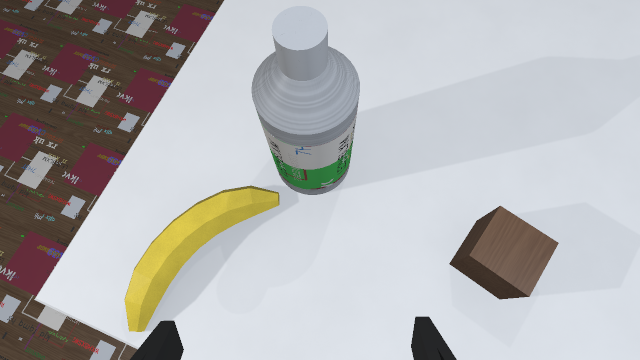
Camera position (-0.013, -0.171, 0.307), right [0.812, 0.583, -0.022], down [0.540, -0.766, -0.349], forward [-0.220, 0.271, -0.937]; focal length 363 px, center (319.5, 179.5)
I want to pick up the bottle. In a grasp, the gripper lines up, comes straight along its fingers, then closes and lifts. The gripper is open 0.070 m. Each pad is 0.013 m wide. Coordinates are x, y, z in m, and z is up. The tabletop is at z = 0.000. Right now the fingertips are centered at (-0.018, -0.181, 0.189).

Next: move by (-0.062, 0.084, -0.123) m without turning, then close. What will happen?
It slips out as the fingers close.
